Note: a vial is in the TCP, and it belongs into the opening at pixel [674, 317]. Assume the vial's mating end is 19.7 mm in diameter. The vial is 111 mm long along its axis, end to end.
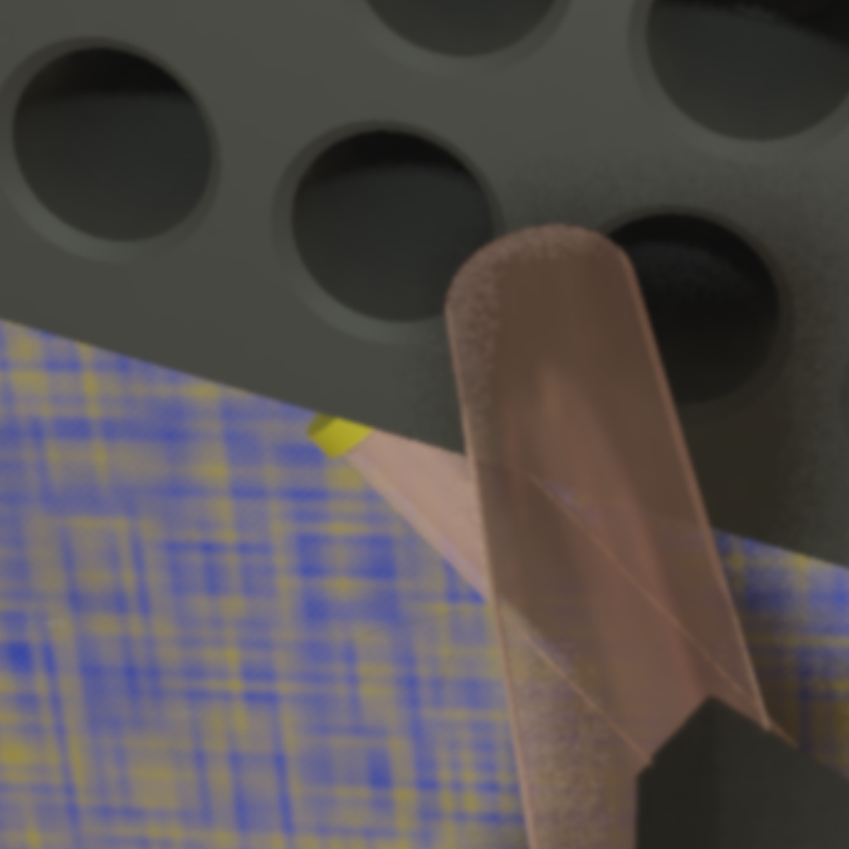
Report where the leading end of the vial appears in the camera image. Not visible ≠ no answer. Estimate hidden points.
x=540, y=293
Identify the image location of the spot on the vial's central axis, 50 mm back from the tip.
x=638, y=723
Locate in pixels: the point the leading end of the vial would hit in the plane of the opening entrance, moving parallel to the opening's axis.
x=564, y=236
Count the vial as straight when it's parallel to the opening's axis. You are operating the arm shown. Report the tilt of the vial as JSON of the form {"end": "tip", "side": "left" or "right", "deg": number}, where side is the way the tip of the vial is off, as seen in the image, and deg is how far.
{"end": "tip", "side": "left", "deg": 23.2}
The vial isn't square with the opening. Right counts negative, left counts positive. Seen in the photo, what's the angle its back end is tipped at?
-23.2°
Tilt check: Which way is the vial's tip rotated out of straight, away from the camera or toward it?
The tip is rotated 12.2° toward the camera.
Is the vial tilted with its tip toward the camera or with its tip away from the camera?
It's tilted 12.2° with its tip toward the camera.
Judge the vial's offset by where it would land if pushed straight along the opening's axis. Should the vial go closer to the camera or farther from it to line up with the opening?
Farther
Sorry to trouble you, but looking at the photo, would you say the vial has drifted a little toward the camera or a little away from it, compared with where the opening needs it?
toward
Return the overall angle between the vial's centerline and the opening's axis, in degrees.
26.0°
